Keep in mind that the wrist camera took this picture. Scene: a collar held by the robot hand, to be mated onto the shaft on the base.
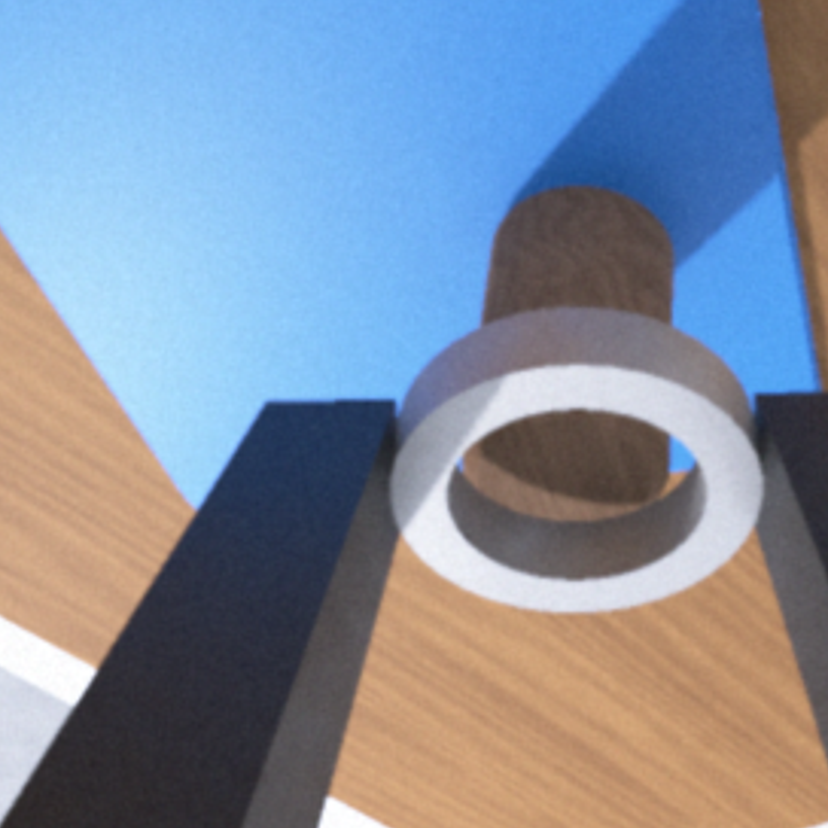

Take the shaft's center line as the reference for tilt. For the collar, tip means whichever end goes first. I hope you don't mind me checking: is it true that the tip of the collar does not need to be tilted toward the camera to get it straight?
No
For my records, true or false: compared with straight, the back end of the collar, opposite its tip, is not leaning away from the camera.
True
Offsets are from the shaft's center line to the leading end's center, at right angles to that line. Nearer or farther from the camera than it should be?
nearer
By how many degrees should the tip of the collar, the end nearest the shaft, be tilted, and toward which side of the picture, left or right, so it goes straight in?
4° to the right
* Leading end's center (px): (576, 439)
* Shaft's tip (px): (564, 479)
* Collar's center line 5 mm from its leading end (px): (576, 475)
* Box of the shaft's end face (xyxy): [476, 420, 652, 533]
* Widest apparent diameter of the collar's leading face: 356 px
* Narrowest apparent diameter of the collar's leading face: 246 px
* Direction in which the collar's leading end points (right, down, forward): [-0.02, -0.71, 0.70]
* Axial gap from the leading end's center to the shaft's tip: 0.003 m
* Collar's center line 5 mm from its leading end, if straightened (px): (573, 476)
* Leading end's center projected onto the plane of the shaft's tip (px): (577, 419)
